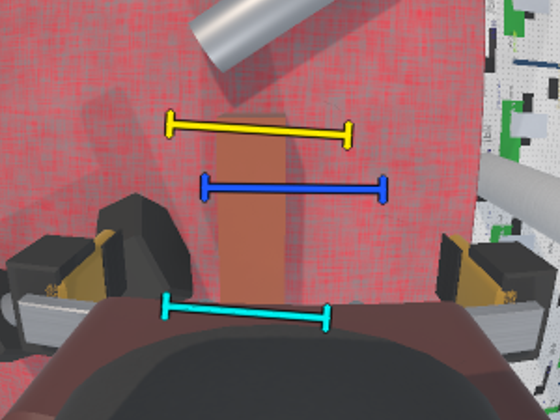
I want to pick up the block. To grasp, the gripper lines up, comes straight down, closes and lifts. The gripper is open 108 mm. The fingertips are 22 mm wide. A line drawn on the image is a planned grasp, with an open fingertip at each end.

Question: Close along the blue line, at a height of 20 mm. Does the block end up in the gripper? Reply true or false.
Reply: true
